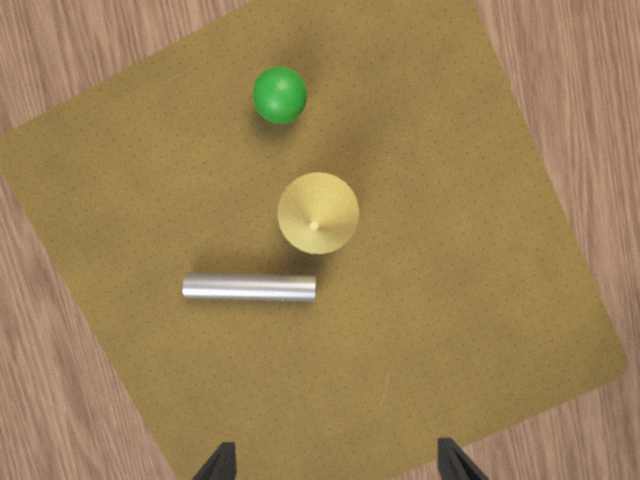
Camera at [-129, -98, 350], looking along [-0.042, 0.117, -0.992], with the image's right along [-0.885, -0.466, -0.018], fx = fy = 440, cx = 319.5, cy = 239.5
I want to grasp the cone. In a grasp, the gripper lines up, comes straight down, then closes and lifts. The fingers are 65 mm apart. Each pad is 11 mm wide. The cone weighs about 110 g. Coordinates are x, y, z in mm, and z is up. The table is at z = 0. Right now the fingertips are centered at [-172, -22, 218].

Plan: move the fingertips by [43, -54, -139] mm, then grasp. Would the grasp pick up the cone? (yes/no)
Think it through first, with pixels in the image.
Open fingertips: [259, 217] and [364, 214]
Their height above the table: 78 mm
Way in: clear.
The fingers overlap it by 27 mm from their tips.
Width at the pads: 19 mm
Once gripped, the pads press on it about 15° from head-on.
Weight: about 110 g
Center of mass: [317, 216], 3 mm horizontally from the middle of where it's gripped
The pads can hold that.
Answer: yes

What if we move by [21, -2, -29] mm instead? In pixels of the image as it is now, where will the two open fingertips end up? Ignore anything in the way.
[205, 384] and [374, 380]
